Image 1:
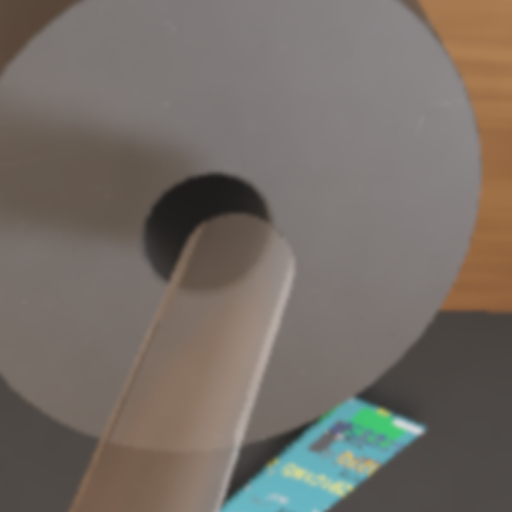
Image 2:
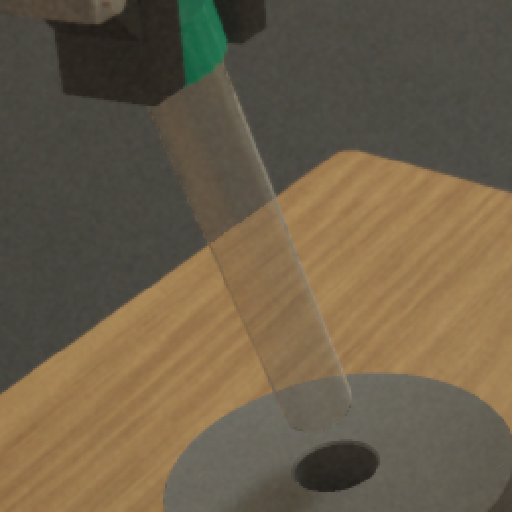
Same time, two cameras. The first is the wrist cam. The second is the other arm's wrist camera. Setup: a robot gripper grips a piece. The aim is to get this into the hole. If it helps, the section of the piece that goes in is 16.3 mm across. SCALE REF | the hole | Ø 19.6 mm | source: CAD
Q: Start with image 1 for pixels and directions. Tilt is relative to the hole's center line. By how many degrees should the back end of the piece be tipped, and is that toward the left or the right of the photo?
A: 17.0°, toward the right.
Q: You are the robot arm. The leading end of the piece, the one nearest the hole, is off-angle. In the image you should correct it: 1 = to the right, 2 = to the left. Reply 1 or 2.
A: 2
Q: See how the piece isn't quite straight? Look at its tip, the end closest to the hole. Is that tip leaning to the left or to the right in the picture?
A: Right
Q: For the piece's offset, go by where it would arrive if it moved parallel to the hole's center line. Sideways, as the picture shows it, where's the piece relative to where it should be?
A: Too far right
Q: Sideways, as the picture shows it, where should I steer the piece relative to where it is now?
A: Further left
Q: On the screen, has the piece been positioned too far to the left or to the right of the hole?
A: It has been positioned too far to the right.
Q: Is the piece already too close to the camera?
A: Yes
